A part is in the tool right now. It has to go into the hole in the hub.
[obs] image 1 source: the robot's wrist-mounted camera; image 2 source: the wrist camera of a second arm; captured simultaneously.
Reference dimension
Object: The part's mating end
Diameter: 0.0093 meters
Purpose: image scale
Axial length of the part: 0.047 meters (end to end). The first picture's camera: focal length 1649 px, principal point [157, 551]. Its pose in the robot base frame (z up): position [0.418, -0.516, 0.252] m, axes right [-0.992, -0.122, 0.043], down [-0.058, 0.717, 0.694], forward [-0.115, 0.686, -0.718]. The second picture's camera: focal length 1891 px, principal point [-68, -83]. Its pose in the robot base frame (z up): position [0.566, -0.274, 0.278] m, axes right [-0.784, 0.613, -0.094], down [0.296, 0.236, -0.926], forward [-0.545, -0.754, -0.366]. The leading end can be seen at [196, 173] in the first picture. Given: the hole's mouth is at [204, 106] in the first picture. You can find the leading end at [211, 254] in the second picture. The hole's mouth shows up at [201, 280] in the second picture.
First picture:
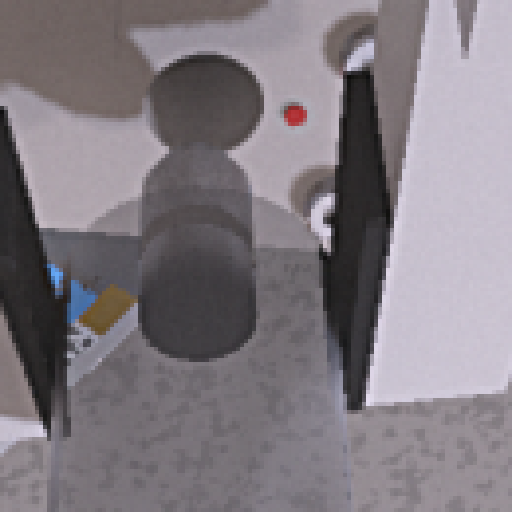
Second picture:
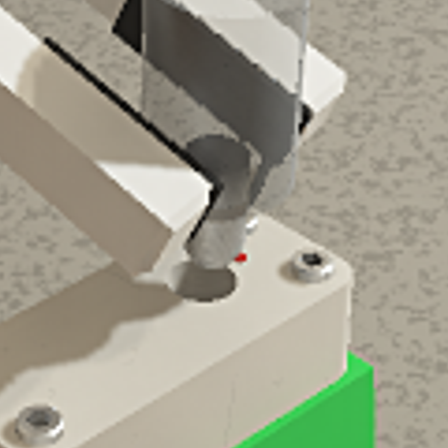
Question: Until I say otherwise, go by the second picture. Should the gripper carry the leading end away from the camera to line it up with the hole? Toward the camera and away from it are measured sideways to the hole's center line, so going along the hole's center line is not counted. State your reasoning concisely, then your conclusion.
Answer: The second picture: leading end at [211, 254], hole at [201, 280]
The first picture: leading end at [196, 173], hole at [204, 106]
Let g be the gap along the axis, d the offset away from the second picture's camera, and s the offset to the right in the second picture
s ≈ 1.4 mm
In the second picture it looks 3.7 mm out along the axis: 0.81 g + 0.59 d = 3.7
In the first picture it looks -1.2 mm across the axis (right is positive): 0.86 d + 0.51 s = -1.2
Solving: g = 6.2 mm, d = -2.2 mm
So: yes
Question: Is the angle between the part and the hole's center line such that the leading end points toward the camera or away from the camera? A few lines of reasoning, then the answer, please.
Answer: If it were straight, the part would be seen about 54° from end-on
It's seen about 51° from end-on
Its tail end leans 54 - 51 = 3° toward the camera, so its leading end points away from the camera
So: away
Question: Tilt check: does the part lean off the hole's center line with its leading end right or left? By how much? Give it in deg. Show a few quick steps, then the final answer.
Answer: Leading end at [211, 254]
30 mm back along its center line: [221, 81]
If it were straight, that would be at [216, 73]
The difference has a component of 4.6 px right
At about 7.42 px/mm, that's 4.6 / 7.42 = 0.6 mm
Its tail end leans asin(0.6 / 30) = 1° that way, so its leading end points left
So: left, 1°
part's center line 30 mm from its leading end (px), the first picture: [198, 437]
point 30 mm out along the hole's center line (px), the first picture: [224, 339]
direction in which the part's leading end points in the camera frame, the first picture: [0.01, -0.79, 0.61]
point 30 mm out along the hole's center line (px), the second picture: [206, 103]
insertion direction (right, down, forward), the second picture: [0.04, 0.90, 0.43]
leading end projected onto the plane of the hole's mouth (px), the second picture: [210, 289]
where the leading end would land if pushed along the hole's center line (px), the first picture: [192, 129]
